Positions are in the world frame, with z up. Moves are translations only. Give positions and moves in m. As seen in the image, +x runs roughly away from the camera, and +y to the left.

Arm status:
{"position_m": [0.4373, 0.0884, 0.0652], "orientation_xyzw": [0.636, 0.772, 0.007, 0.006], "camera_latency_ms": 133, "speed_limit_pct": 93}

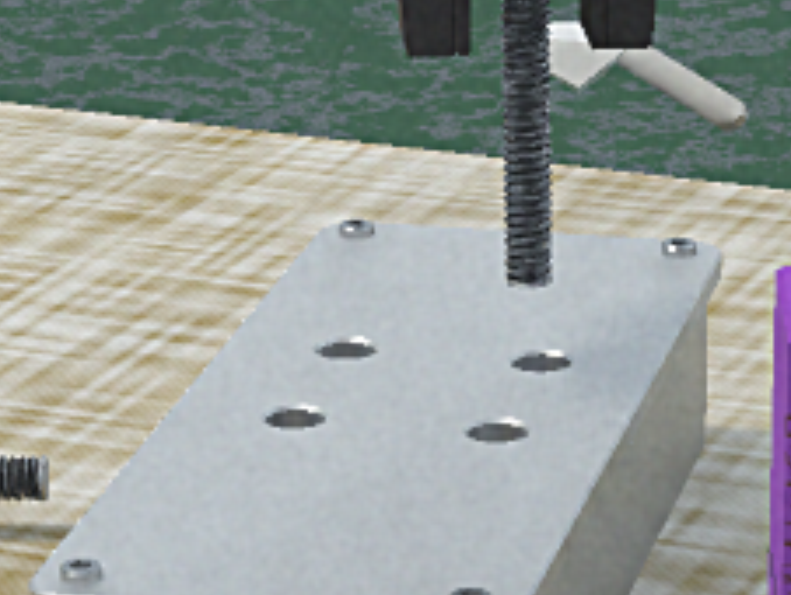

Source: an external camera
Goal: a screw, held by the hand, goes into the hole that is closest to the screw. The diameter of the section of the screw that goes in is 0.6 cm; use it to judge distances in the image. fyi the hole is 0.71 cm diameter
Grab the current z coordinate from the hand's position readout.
0.0652 m
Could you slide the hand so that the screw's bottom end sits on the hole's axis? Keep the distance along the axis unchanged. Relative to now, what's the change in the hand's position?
[0.0003, -0.0014, 0.0000]
